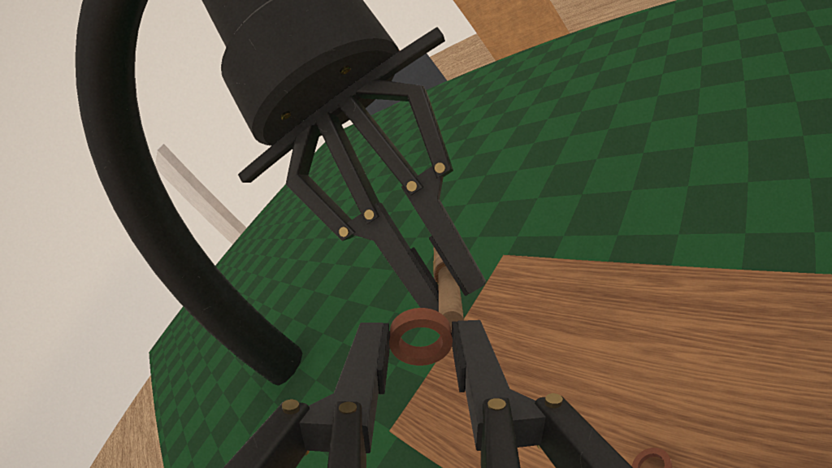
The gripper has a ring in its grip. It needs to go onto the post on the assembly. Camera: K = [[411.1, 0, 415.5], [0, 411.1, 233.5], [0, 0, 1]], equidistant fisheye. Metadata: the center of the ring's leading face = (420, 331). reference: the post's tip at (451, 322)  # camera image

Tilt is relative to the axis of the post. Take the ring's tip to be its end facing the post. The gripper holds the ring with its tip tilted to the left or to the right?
The tip is tilted to the left.

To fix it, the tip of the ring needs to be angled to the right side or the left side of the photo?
It needs to be angled to the right side.

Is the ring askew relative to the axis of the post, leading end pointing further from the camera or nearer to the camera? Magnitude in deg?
nearer, 10.6 degrees

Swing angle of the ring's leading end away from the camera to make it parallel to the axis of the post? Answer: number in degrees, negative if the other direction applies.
10.6

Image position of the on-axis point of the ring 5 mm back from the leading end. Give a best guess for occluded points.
(420, 340)

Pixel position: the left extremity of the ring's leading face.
(389, 332)

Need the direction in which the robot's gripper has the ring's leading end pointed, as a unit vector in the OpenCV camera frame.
[-0.02, -0.46, 0.89]

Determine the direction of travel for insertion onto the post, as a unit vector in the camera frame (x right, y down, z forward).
[0.04, -0.29, 0.96]

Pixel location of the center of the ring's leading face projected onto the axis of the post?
(452, 331)
